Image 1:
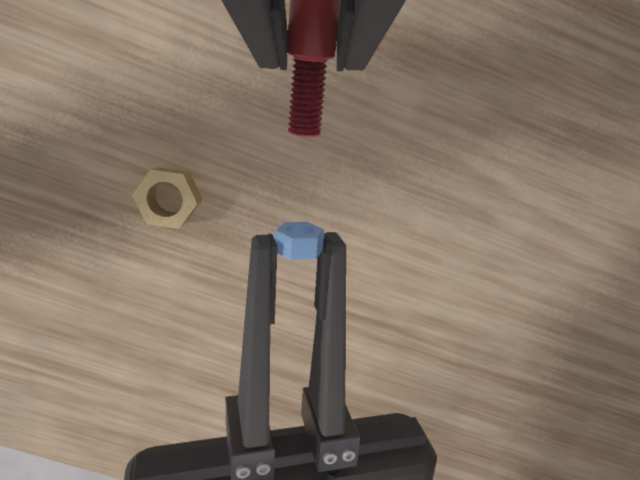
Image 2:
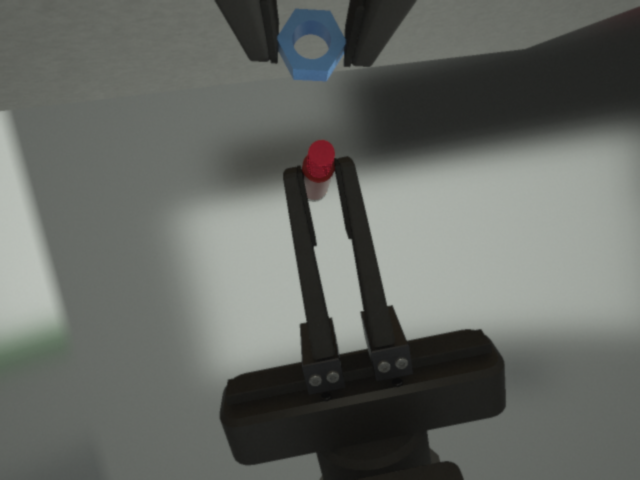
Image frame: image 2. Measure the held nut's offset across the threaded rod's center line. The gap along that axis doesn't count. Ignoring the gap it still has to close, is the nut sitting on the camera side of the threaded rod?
No

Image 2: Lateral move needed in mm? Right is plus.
7.5 mm

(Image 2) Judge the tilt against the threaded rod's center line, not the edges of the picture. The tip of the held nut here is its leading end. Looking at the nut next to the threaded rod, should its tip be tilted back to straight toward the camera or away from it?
Its tip should be tilted back toward the camera.
